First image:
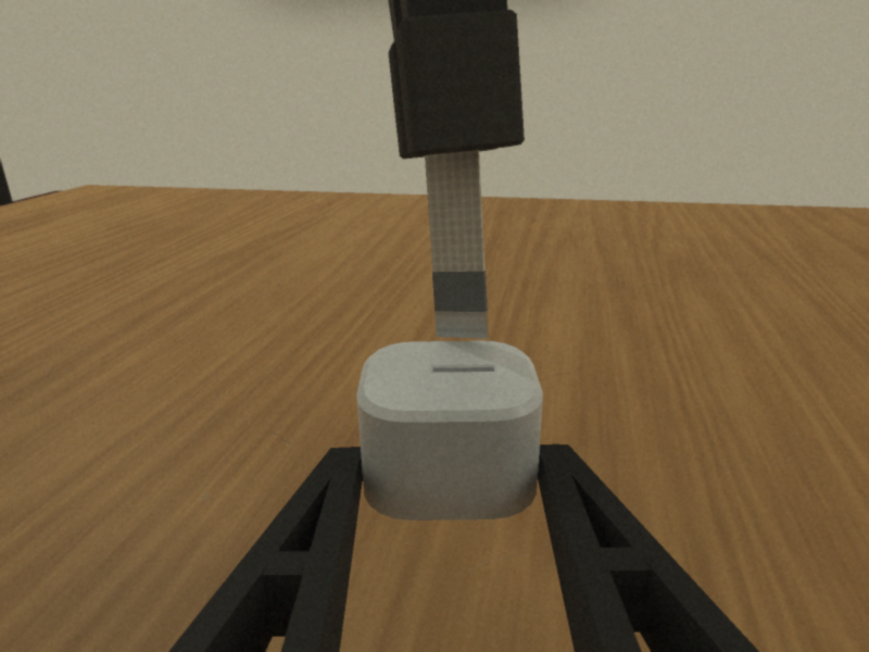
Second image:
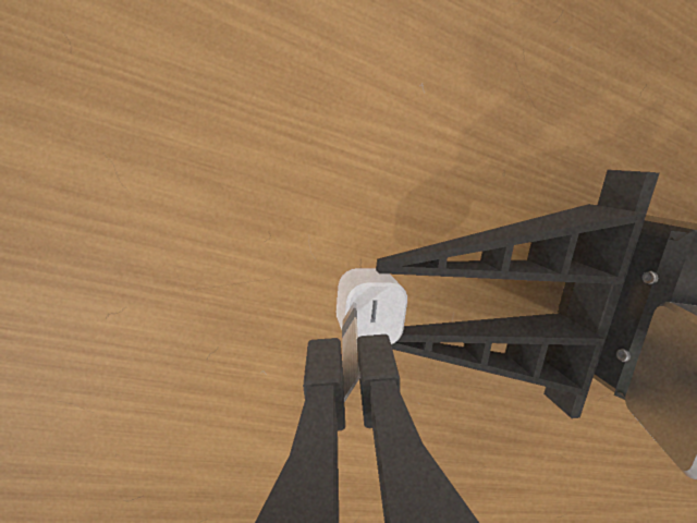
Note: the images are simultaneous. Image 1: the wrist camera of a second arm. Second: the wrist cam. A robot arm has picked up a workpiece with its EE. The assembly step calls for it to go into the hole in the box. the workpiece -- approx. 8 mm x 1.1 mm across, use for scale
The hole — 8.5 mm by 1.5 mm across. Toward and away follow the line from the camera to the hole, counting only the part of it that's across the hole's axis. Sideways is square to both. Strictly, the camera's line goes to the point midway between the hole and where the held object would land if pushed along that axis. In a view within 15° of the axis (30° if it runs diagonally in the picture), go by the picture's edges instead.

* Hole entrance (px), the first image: (463, 368)
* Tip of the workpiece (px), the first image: (462, 336)
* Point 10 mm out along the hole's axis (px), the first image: (463, 300)
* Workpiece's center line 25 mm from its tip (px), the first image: (452, 166)
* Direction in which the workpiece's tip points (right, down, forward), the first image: [0.07, 0.98, 0.21]
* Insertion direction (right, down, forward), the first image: [0.01, 0.92, 0.39]
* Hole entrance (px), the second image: (374, 311)
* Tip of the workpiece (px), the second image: (349, 312)
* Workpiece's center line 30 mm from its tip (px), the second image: (350, 369)
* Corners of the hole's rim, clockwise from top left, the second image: (373, 300), (377, 300), (375, 323), (370, 323)
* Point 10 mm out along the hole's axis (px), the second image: (383, 325)
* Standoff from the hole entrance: 0.7 mm
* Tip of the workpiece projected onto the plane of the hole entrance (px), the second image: (348, 311)
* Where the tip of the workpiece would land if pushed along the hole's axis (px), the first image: (462, 340)

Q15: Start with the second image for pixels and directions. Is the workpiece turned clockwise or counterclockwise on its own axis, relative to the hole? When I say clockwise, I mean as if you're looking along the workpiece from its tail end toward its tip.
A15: Clockwise

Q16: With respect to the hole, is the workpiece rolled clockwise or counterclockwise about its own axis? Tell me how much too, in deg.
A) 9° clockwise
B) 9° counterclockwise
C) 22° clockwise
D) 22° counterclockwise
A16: C

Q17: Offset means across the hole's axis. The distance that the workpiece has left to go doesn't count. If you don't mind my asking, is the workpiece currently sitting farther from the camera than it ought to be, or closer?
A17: closer

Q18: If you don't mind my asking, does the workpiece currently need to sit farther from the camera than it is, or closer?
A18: farther

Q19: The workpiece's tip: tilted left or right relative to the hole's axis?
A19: Right

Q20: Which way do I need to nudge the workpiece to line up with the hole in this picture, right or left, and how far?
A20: Right, 7.4 mm

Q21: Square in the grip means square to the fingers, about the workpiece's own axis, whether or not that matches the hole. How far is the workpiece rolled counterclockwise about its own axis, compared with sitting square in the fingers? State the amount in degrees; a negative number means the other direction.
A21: -31

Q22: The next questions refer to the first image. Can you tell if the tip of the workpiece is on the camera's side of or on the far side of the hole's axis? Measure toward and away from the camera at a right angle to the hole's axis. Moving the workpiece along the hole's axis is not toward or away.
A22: Far side

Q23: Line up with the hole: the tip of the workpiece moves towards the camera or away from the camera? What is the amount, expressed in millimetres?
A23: Towards, 8.9 mm
